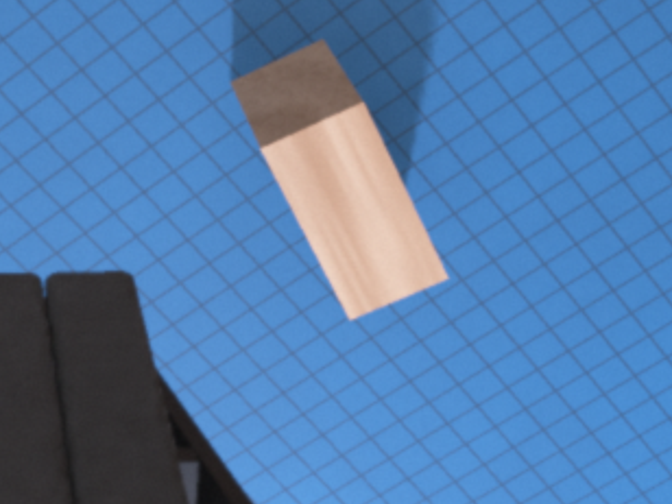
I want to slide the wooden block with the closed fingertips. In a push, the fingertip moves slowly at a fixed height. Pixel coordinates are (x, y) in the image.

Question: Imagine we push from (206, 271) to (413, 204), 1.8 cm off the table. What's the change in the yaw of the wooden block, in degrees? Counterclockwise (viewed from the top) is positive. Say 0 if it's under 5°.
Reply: 57

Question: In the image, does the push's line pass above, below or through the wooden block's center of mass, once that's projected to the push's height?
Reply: Below it

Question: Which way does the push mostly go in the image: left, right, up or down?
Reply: right
